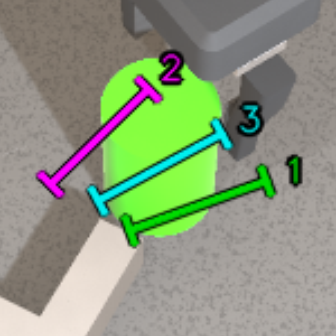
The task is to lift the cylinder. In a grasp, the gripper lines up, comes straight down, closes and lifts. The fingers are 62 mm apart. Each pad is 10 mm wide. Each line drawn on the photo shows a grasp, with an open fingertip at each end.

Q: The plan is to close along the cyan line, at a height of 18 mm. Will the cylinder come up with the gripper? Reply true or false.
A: true
